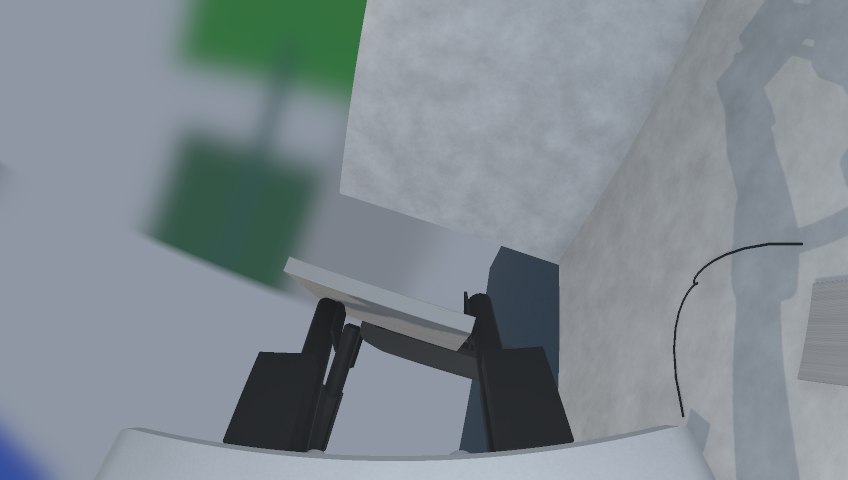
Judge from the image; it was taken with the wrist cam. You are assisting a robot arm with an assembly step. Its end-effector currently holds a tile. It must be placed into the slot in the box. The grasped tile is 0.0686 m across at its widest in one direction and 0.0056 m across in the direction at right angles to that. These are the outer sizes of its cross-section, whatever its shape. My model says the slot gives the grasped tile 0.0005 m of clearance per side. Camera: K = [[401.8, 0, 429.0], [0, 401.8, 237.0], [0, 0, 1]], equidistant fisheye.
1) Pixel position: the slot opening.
(438, 340)
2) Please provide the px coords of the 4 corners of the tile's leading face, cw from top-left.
(339, 301), (459, 341), (456, 351), (336, 311)
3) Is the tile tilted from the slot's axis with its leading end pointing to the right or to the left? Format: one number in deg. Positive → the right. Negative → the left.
0
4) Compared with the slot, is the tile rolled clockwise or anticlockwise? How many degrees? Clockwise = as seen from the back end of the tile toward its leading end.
0°
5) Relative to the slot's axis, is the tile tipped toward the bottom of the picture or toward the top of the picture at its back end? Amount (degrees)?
0°
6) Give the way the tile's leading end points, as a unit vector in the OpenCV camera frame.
[0.01, 0.35, 0.94]
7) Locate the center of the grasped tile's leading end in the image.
(396, 326)
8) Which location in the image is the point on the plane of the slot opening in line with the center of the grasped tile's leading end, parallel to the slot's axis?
(396, 326)
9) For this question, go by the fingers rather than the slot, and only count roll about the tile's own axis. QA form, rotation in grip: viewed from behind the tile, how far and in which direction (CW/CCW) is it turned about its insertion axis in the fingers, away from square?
20° CW
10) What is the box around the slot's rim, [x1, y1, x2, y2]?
[374, 315, 502, 364]
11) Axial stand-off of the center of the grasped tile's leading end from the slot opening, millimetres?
Can't tell exactly from nearly end-on: about 0 to 13 mm. A look from the side would help.
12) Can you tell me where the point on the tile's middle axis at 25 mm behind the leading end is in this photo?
(392, 319)
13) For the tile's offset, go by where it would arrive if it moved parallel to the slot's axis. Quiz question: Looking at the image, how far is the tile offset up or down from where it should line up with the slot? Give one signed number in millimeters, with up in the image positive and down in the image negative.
+7.4 mm
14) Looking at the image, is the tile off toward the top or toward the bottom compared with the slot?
It's off toward the top of the image.
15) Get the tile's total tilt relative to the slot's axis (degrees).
0
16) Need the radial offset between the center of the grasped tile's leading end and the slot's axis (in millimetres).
23.5
